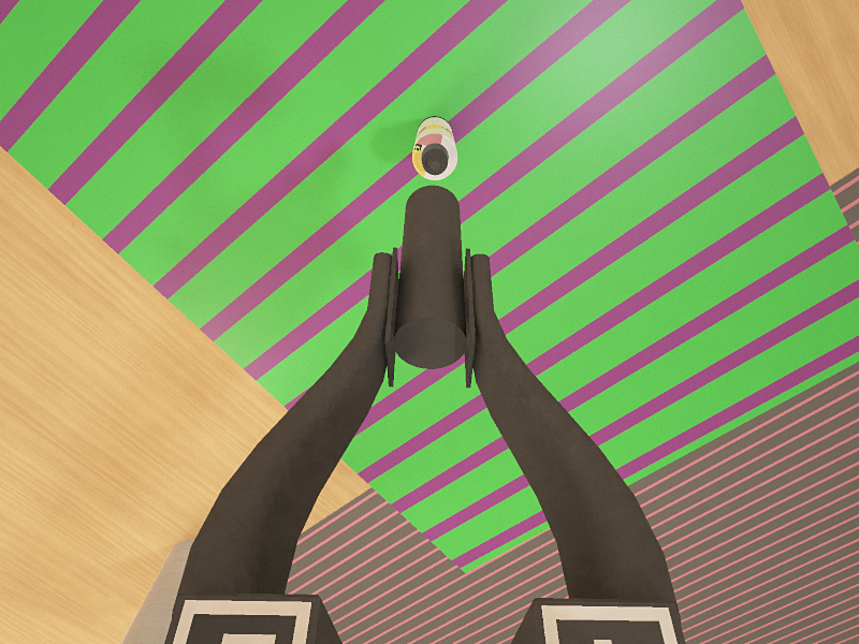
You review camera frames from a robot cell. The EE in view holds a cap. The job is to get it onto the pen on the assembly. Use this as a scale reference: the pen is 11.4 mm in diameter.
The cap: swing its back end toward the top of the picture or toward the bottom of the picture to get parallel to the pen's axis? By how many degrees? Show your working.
Leading end at [432, 209]
50 mm back along its center line: [430, 332]
If it were straight, that would be at [431, 271]
The difference has a component of 65.3 px toward the bottom of the picture
At about 4.48 px/mm, that's 65.3 / 4.48 = 14.6 mm
Its back end leans asin(14.6 / 50) = 17° that way, so its leading end points toward the top of the picture
Final answer: Up, 17 deg
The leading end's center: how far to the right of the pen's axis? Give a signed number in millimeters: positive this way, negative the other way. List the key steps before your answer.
Leading end at [432, 209], pen at [435, 165]
Gap along the axis ≈ 62.7 mm
Pushed straight on, it lands at [433, 169]
Its miss has a component of 2.0 px to the left
Scale that way ≈ 2.61 px/mm
Offset = 2.0 / 2.61 = 0.8 mm
Final answer: -0.8
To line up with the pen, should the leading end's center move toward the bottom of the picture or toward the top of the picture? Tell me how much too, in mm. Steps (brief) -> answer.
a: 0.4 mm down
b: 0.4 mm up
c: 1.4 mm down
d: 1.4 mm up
Leading end at [432, 209], pen at [435, 165]
Gap along the axis ≈ 62.7 mm
Pushed straight on, it lands at [433, 169]
Its miss has a component of 3.8 px toward the bottom of the picture
Scale that way ≈ 2.67 px/mm
Offset = 3.8 / 2.67 = 1.4 mm
Final answer: d
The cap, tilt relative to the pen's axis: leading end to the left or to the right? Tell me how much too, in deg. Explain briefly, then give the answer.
Leading end at [432, 209]
50 mm back along its center line: [430, 332]
If it were straight, that would be at [431, 271]
The difference has a component of 1.5 px to the left
At about 4.9 px/mm, that's 1.5 / 4.9 = 0.3 mm
Its back end leans asin(0.3 / 50) = 0° that way
Final answer: 0 deg
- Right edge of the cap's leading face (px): [459, 209]
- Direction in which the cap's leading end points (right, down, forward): [0.01, -0.68, 0.74]
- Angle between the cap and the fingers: 5 deg
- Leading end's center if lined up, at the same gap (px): [435, 204]
